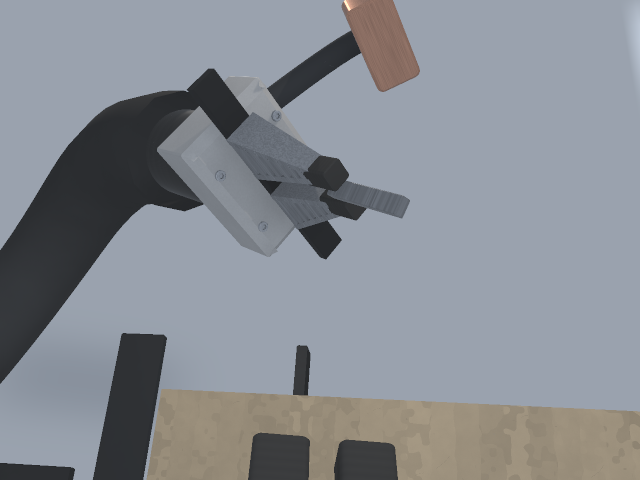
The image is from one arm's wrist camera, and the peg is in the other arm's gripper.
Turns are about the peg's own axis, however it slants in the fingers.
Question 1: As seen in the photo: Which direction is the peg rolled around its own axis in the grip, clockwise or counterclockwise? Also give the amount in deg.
counterclockwise, 20°
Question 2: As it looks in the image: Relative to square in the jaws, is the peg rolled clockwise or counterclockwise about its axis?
counterclockwise
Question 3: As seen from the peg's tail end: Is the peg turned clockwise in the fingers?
yes
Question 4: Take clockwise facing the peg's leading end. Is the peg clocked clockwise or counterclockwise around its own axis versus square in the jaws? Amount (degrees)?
counterclockwise, 20°
